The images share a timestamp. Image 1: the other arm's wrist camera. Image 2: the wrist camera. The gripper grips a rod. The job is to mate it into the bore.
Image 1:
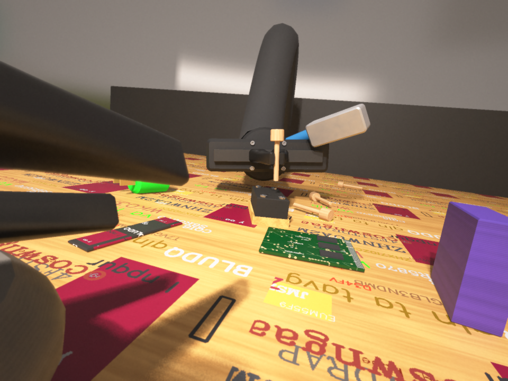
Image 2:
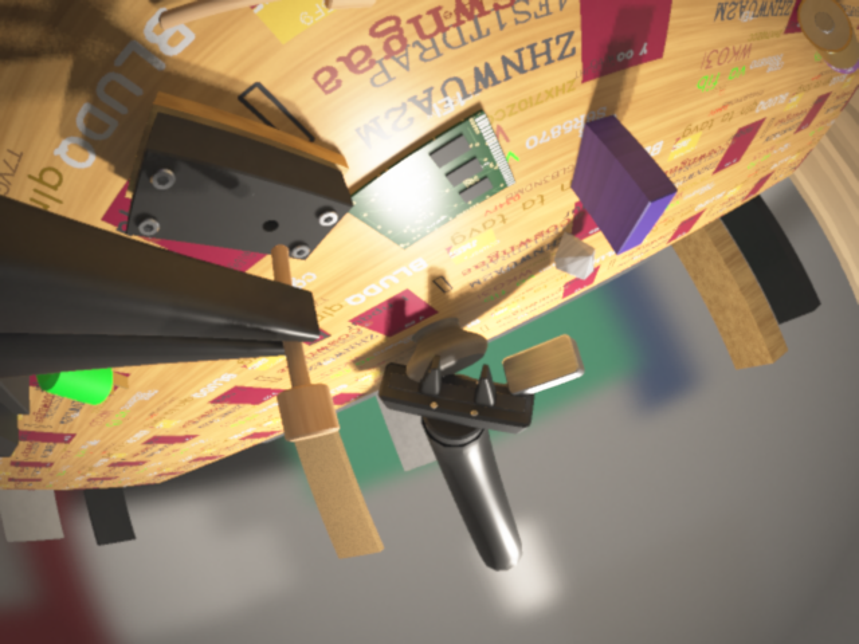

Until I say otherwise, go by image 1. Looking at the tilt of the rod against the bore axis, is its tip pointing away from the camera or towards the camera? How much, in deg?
0°
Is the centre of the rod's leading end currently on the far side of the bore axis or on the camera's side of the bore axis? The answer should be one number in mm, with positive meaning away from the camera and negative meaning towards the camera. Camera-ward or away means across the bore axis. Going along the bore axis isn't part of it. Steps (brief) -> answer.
Image 1: tip at (275, 181), bore at (269, 194)
Image 2: tip at (279, 248), bore at (270, 226)
Let g be the gap along the axis, d the offset away from image 1's camera, and s the offset to the right in image 1
s ≈ 4.3 mm
In image 1 it looks 11.7 mm out along the axis: 0.98 g + 0.18 d = 11.7
In image 2 it looks 1.2 mm across the axis (right is positive): -0.73 d + 0.68 s = 1.2
Solving: g = 11.5 mm, d = 2.4 mm
=> +2.4
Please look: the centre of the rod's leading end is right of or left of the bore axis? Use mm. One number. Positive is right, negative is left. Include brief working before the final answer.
Tip at (275, 181), bore at (269, 194)
Gap along the axis ≈ 11.5 mm
Pushed straight in, it lands at (274, 194)
Its miss has a component of 5.1 px right
Scale that way ≈ 1.19 px/mm
Offset = 5.1 / 1.19 = 4.3 mm
=> +4.3
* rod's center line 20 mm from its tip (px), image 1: (276, 157)
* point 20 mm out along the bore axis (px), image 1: (272, 170)
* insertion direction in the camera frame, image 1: [-0.11, 0.98, 0.17]
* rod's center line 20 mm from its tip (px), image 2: (290, 328)
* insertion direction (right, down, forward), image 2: [-0.37, -0.88, 0.31]
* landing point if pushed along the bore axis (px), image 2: (272, 213)
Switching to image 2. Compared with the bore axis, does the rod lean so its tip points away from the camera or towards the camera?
towards
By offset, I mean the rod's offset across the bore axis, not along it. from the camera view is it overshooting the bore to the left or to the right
to the right
